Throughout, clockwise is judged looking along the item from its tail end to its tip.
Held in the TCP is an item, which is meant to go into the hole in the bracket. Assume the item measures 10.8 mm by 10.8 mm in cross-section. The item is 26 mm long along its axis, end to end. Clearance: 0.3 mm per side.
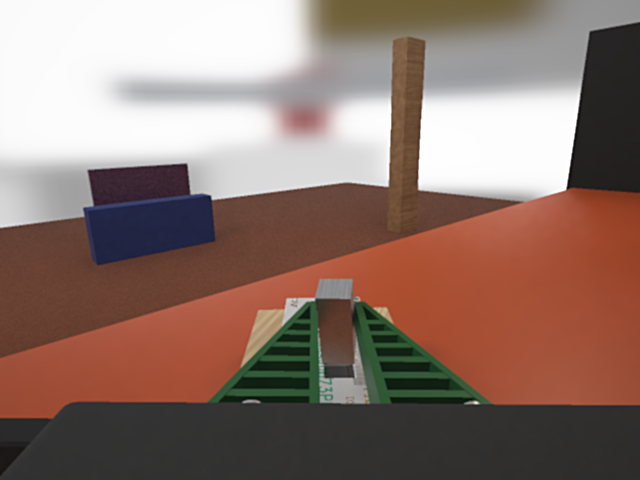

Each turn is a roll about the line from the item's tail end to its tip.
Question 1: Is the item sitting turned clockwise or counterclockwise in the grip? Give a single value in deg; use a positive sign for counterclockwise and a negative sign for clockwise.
-9
